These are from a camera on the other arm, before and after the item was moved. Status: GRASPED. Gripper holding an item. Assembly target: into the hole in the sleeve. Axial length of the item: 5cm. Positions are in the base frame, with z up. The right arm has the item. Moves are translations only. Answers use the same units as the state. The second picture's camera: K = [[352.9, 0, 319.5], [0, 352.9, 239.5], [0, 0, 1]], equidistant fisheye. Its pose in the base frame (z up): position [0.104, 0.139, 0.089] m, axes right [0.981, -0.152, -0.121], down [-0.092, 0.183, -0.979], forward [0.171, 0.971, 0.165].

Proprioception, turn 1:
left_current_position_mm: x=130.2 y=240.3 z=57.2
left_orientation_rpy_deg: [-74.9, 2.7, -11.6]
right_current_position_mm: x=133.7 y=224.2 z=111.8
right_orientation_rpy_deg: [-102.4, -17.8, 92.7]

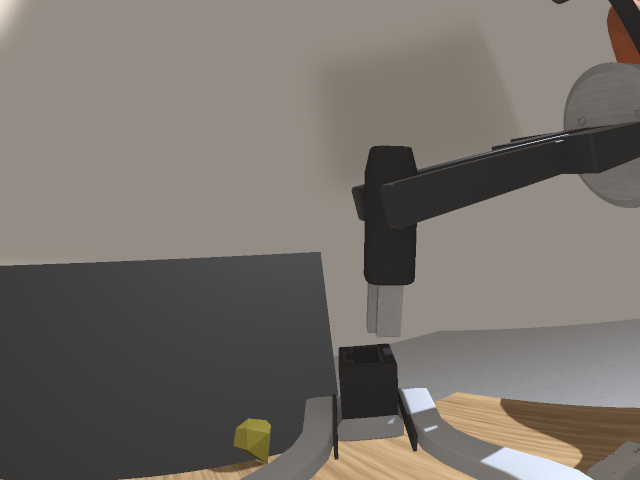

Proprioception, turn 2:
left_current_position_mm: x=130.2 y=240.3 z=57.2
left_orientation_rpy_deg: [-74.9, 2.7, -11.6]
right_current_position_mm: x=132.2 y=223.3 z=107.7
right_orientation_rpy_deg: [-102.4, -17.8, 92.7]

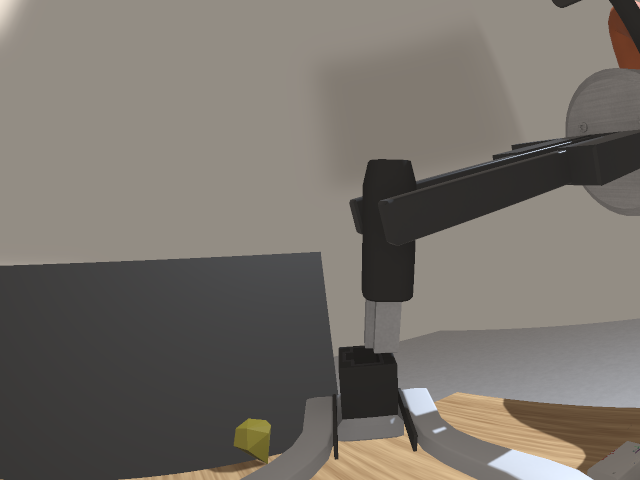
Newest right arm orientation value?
[-102.4, -17.8, 92.7]
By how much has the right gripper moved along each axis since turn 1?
x=-1.5 y=-0.9 z=-4.1
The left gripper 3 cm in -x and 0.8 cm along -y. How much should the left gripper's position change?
x=-30.0 y=-8.0 z=0.0
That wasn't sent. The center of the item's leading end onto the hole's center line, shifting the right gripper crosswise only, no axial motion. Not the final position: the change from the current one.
x=-5.4 y=-0.1 z=0.0
